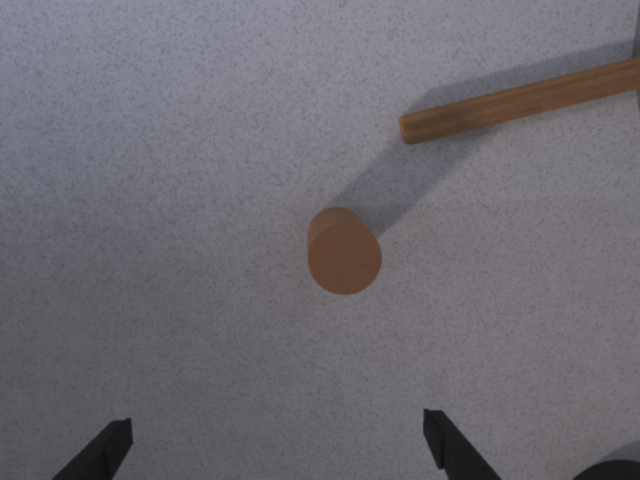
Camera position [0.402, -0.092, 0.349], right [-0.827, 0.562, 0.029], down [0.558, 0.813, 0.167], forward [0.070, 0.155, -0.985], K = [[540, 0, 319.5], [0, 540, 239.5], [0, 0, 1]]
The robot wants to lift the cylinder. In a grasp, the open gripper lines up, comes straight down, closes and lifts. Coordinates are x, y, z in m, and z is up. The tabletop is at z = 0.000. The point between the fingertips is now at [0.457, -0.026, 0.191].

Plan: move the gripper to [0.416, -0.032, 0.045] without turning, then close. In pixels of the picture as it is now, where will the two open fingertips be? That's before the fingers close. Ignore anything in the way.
[263, 251] and [422, 247]

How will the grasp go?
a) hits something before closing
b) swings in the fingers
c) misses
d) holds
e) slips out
d
